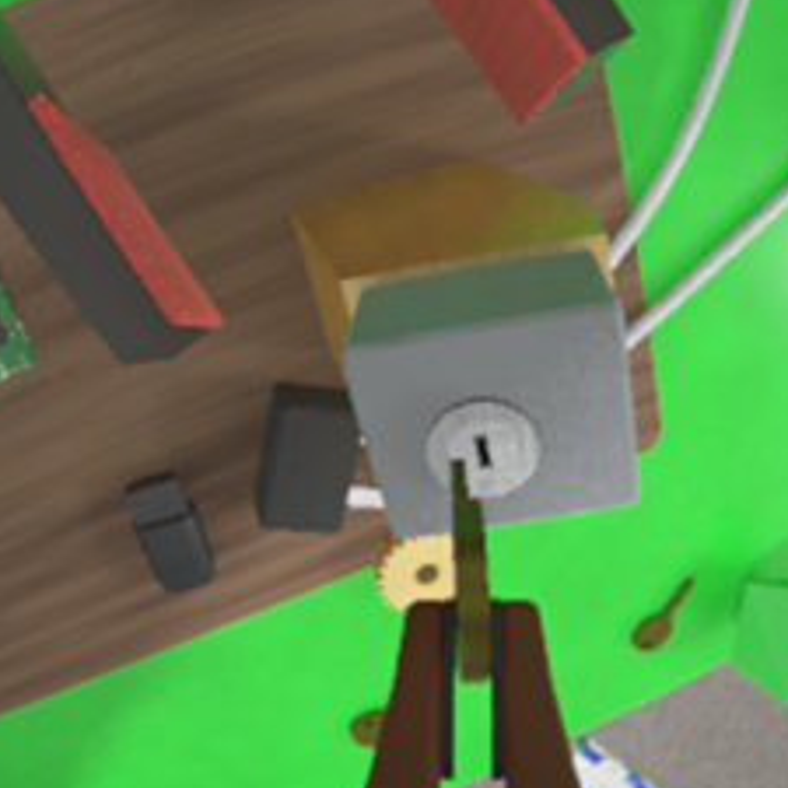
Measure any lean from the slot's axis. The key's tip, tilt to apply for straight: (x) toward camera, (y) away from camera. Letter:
x
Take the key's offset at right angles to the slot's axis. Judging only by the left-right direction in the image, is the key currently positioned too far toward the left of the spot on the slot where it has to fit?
Yes
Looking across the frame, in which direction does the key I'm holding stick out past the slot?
To the left.
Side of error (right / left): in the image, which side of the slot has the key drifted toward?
Left
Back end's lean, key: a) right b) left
a
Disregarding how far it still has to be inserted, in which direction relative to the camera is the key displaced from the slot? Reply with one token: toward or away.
toward
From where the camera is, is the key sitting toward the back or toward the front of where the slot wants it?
front
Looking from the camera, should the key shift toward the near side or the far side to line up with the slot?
Far side
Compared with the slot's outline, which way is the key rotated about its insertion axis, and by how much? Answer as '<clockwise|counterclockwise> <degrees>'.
clockwise 10
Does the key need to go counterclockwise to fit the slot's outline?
Yes
